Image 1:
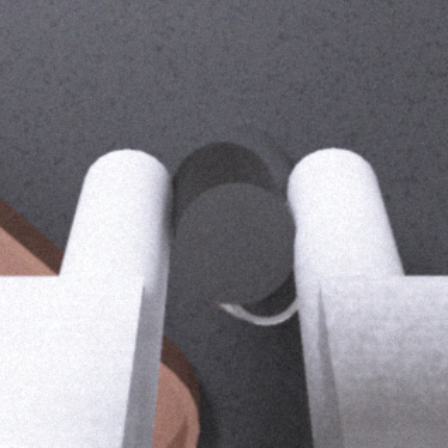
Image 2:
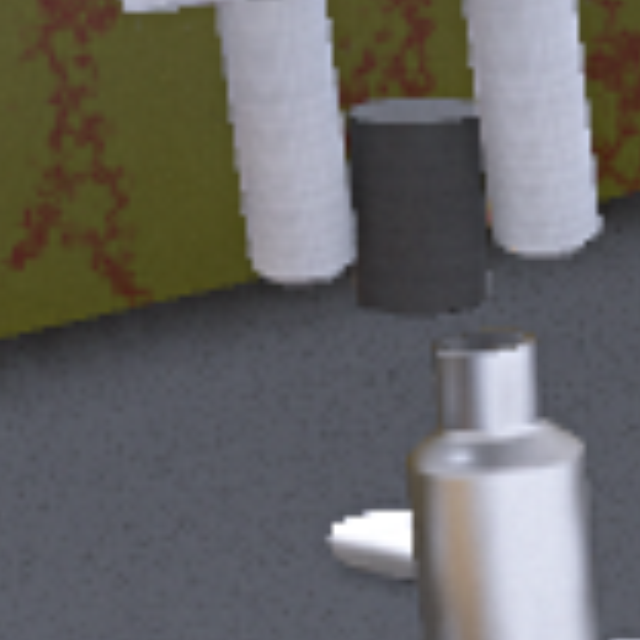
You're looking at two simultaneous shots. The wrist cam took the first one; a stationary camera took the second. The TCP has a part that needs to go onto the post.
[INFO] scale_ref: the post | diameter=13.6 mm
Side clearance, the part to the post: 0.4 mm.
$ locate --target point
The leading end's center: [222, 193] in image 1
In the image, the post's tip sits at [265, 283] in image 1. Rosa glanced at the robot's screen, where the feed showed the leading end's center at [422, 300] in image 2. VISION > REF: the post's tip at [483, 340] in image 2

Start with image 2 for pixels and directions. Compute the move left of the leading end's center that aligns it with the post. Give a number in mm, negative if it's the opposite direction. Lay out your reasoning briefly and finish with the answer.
Leading end at [422, 300], post at [483, 340]
Gap along the axis ≈ 2.8 mm
Pushed straight on, it lands at [424, 322]
Its miss has a component of 56.4 px left
Scale that way ≈ 7.86 px/mm
Offset = 56.4 / 7.86 = 7.2 mm
=> -7.2

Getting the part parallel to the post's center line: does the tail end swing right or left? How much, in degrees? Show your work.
Leading end at [422, 300]
20 mm back along its center line: [416, 147]
If it were straight, that would be at [406, 147]
The difference has a component of 9.5 px right
At about 7.74 px/mm, that's 9.5 / 7.74 = 1.2 mm
Its tail end leans asin(1.2 / 20) = 3° that way, so its leading end points left
=> 3° left

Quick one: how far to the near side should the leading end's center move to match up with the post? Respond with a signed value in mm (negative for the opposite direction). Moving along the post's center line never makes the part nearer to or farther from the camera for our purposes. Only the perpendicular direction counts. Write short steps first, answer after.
Image 2: leading end at [422, 300], post at [483, 340]
Image 1: leading end at [222, 193], post at [265, 283]
Let g be the gap along the axis, d the offset away from image 2's camera, and s the offset to the right in image 2
s ≈ -7.2 mm
In image 2 it looks 5.8 mm out along the axis: 0.98 g + 0.2 d = 5.8
In image 1 it looks -14.8 mm out along the axis: 0.3 g - 0.94 d + 0.18 s = -14.8
Solving: g = 2.8 mm, d = 15.3 mm
=> 15.3

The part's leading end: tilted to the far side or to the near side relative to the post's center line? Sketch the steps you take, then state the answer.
If it were straight, the part would be seen about 79° from end-on
It's seen about 76° from end-on
Its tail end leans 79 - 76 = 3° to the near side, so its leading end points to the far side
=> far side
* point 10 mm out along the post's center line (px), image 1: [269, 303]
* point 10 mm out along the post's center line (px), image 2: [474, 261]
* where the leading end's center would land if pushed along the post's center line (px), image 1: [222, 190]

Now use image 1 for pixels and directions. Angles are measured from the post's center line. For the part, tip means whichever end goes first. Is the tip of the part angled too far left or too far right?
Too far left
